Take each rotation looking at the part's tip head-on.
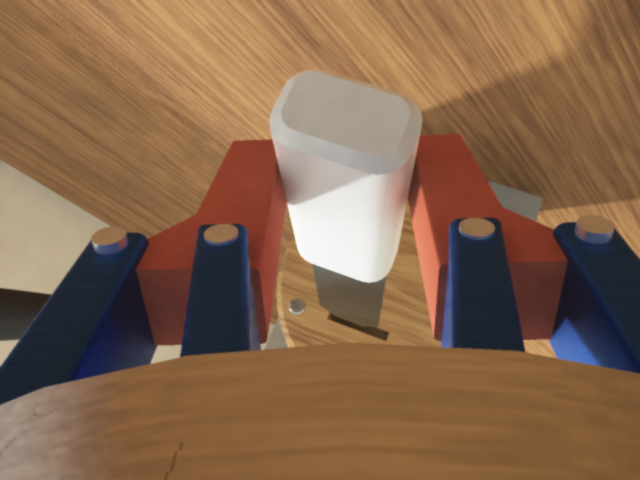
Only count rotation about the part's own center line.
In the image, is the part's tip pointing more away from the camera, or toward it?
Away
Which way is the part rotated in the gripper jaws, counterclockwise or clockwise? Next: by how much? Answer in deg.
22° counterclockwise
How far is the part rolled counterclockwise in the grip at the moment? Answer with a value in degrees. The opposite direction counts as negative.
22
